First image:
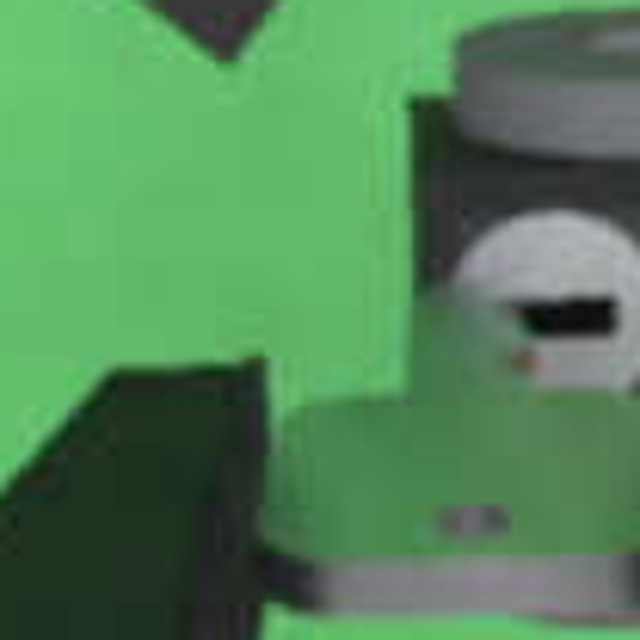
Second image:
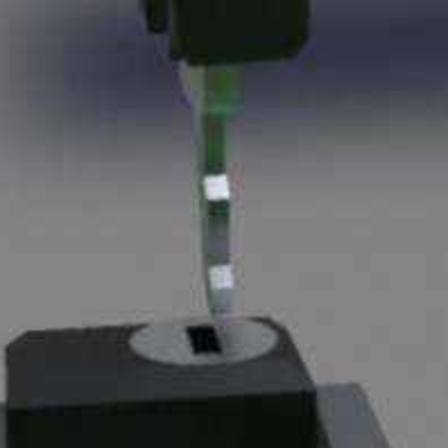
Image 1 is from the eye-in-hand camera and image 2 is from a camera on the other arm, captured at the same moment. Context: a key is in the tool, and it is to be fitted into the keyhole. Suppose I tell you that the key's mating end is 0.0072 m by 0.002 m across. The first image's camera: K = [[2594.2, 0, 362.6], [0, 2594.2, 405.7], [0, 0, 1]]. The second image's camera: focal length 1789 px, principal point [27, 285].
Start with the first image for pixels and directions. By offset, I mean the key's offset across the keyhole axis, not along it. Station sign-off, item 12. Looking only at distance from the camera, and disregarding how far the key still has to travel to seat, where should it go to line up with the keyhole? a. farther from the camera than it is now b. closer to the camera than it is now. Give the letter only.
a
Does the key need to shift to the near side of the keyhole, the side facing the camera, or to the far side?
far
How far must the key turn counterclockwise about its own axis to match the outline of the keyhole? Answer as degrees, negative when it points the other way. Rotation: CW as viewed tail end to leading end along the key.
0
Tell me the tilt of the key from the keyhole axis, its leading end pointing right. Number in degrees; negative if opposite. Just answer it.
4
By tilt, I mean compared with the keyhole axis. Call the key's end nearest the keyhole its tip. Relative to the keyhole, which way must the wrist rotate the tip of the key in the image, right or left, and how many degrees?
Left, 4 degrees
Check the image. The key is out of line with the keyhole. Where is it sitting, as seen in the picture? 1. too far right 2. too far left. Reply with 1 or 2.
2
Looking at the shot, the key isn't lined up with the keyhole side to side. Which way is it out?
Left
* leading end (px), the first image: [471, 293]
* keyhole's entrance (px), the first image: [552, 318]
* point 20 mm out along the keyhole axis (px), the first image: [587, 440]
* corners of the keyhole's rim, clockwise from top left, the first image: [486, 299], [618, 294], [618, 336], [487, 341]
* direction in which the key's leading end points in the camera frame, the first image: [0.04, -0.38, 0.93]
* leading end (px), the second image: [220, 311]
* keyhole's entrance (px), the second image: [203, 339]
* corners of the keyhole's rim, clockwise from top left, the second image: [184, 326], [213, 324], [223, 353], [193, 355]
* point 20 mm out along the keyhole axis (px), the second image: [197, 123]
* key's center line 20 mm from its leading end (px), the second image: [208, 97]
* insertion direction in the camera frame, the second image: [0.06, 0.95, 0.30]
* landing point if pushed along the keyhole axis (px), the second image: [220, 321]
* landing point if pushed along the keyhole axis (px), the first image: [470, 288]
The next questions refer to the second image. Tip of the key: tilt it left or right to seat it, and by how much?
Left by 2°
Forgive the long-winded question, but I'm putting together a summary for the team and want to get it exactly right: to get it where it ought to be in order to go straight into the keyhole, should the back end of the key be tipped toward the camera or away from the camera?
Toward
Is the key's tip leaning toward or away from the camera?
It's leaning toward the camera.
